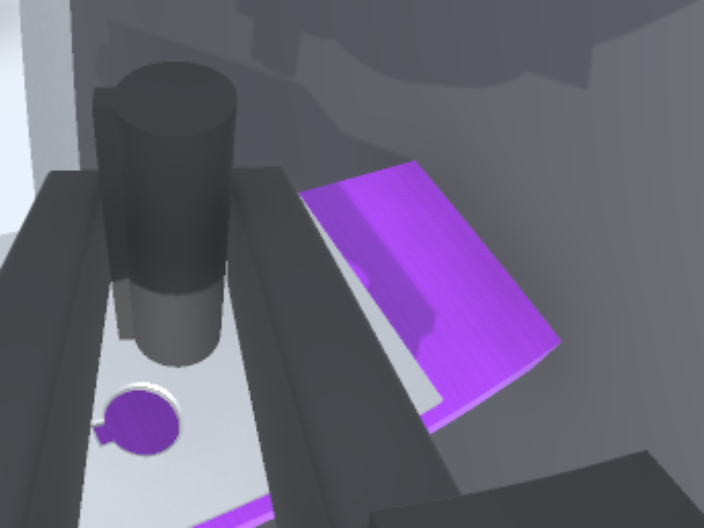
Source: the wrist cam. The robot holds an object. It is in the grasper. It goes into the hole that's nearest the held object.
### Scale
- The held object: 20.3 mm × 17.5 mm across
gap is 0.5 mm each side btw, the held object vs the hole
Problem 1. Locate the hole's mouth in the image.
(143, 418)
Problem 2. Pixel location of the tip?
(177, 330)
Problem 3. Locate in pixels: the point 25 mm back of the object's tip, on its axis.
(176, 250)
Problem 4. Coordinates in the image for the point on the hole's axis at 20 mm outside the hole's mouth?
(156, 384)
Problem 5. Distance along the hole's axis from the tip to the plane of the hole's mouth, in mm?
36 mm
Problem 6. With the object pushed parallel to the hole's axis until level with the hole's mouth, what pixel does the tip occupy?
(150, 401)
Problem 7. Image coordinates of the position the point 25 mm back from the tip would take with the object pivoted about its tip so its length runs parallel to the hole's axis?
(203, 258)
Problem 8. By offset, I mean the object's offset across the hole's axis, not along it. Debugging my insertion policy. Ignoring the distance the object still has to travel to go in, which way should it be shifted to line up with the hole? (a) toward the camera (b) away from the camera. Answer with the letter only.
a
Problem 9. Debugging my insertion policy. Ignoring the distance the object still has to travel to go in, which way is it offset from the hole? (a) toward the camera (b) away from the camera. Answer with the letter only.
b
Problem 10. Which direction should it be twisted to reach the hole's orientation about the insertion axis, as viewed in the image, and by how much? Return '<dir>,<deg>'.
counterclockwise,24
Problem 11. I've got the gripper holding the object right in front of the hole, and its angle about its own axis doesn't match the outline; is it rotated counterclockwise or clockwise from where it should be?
It's rotated 24° clockwise from where it should be.
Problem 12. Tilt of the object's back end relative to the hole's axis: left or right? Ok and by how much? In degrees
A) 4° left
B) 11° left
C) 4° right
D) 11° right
B
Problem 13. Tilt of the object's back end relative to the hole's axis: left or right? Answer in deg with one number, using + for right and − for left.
-11
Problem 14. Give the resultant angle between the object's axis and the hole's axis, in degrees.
11
